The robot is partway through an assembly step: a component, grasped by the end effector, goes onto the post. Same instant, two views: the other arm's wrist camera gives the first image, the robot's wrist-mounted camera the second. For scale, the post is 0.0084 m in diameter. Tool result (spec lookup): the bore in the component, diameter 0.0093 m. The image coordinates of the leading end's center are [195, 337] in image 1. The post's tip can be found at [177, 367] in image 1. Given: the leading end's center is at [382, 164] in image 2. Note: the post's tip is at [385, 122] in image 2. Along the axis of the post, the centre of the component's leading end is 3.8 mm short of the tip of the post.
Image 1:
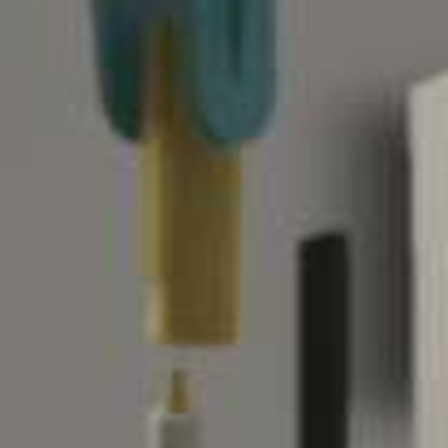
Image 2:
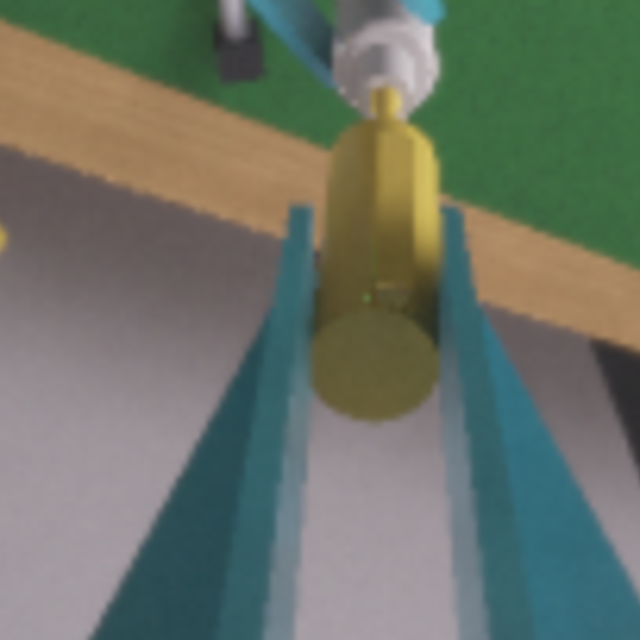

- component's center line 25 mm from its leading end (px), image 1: [199, 169]
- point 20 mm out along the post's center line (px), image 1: [177, 231]
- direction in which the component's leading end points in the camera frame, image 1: [-0.02, 0.95, 0.30]
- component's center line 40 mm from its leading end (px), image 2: [375, 330]
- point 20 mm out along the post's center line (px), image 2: [386, 192]
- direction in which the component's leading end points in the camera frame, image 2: [0.03, -0.38, 0.93]
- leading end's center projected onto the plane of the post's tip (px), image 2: [382, 151]
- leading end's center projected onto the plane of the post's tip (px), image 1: [195, 362]
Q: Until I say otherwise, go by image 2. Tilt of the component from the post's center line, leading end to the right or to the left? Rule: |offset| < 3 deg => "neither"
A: neither
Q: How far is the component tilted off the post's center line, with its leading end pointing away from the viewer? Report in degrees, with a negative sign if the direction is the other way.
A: 0
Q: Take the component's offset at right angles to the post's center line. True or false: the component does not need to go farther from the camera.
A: True
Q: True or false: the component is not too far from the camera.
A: False
